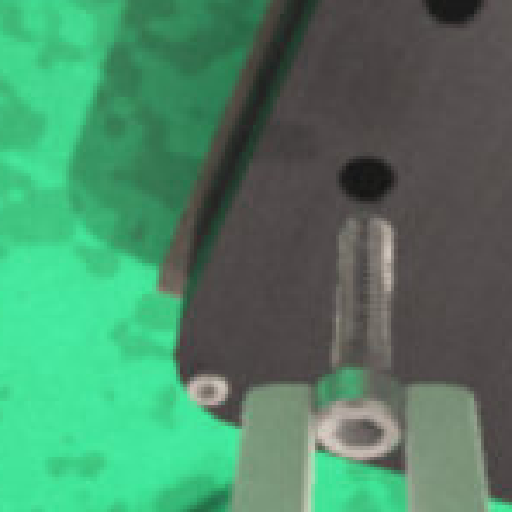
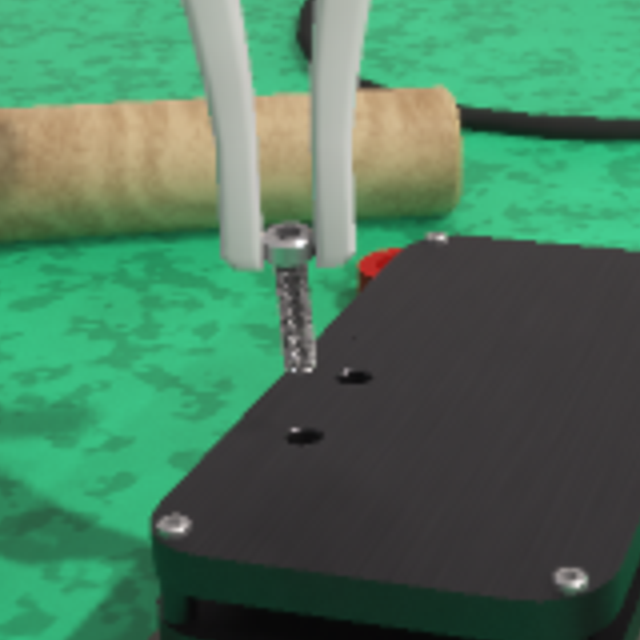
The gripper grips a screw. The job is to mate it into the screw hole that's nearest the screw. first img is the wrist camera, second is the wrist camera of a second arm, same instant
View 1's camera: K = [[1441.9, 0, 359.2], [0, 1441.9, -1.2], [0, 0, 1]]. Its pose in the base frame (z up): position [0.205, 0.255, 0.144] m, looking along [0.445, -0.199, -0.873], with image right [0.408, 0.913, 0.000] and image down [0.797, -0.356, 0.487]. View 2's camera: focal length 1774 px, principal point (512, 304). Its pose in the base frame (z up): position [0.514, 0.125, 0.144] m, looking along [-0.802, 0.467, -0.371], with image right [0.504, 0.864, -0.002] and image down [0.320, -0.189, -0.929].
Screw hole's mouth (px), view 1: (366, 181)
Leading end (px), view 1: (367, 232)
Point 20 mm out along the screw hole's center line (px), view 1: (367, 313)
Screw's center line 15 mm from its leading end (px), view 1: (361, 358)
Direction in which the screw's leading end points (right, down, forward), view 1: [0.04, -0.60, 0.80]
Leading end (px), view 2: (300, 365)
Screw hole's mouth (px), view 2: (303, 435)
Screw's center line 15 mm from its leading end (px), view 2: (292, 279)
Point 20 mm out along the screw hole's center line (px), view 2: (297, 314)
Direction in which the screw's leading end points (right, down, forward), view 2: [0.02, 0.87, 0.49]
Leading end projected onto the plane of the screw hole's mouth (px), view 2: (303, 430)
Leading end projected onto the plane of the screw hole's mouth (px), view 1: (366, 165)

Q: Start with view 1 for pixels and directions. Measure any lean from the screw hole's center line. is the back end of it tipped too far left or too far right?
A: left

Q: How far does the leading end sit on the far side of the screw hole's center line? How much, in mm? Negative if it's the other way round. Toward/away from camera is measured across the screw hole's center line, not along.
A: -2

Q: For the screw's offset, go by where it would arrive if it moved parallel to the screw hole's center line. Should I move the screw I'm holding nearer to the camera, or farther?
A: I should move it farther.

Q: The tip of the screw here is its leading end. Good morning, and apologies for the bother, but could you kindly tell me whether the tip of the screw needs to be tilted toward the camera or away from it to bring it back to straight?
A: Away

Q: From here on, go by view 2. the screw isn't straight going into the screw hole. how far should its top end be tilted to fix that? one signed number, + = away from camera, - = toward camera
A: +8°

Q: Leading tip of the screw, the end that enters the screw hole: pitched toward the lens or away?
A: Away

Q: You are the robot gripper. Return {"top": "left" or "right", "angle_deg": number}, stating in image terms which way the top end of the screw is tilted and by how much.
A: {"top": "left", "angle_deg": 2}

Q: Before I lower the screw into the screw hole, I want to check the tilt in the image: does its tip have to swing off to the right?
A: No
